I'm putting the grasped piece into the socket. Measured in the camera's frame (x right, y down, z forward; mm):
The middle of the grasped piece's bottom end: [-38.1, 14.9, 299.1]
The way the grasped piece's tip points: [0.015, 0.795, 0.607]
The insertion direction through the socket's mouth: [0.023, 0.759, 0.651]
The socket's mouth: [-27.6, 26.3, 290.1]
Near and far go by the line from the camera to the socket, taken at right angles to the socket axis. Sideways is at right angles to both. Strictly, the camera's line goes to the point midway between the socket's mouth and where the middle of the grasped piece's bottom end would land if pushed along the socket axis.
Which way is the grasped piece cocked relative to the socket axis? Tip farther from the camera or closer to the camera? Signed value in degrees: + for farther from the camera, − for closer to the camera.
-3.2

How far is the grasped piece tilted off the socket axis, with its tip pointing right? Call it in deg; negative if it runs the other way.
-1.0

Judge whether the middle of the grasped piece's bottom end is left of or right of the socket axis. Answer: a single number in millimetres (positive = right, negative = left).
-8

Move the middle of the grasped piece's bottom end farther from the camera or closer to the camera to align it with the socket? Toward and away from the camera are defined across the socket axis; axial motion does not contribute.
closer
